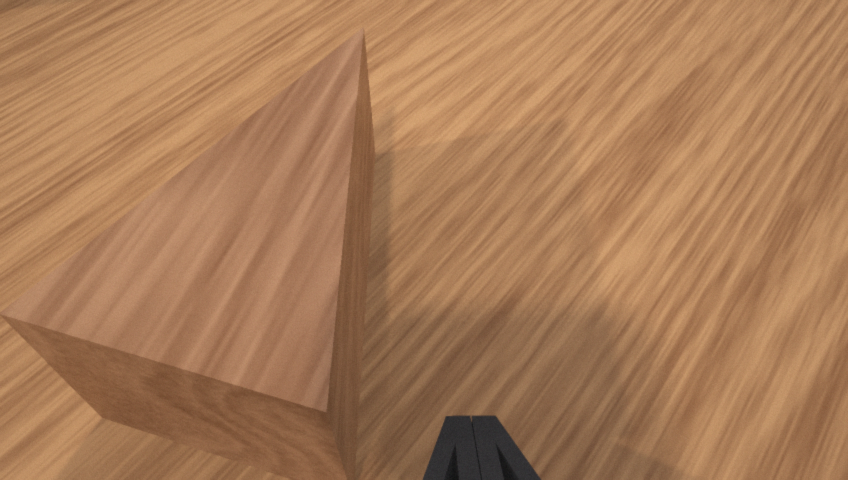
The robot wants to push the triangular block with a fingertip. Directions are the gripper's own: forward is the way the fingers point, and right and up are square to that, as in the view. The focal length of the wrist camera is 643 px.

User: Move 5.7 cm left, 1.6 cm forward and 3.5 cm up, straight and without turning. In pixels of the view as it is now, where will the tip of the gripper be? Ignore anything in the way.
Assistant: [170, 240]

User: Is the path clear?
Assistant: No
